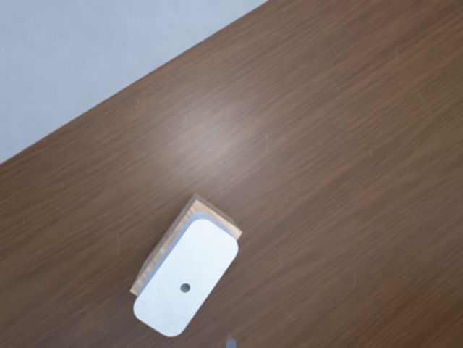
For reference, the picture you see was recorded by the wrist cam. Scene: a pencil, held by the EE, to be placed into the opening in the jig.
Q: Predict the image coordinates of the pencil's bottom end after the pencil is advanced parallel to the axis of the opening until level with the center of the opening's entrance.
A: [222, 297]
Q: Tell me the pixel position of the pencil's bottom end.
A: [230, 330]
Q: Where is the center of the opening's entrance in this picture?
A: [185, 288]
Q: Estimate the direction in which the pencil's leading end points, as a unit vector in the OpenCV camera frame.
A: [0.00, 0.00, 1.00]
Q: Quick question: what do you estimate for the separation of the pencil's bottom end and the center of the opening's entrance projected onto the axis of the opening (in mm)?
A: 51.5 mm
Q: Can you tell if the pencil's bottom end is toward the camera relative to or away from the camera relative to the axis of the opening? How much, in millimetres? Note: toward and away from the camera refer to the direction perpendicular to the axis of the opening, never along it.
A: Away, 13.1 mm
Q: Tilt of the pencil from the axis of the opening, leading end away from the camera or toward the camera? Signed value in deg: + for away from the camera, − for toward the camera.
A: 2
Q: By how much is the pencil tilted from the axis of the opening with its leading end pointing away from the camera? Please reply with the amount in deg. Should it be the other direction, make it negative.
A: 2
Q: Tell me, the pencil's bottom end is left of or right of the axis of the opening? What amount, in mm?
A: Right, 31.7 mm
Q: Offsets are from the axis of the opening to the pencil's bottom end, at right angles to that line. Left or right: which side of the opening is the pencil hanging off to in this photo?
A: right
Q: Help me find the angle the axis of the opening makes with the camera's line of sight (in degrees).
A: 23°
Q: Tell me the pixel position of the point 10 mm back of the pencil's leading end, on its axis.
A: [230, 338]
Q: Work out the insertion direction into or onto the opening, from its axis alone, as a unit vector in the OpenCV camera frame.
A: [-0.14, -0.02, 0.99]
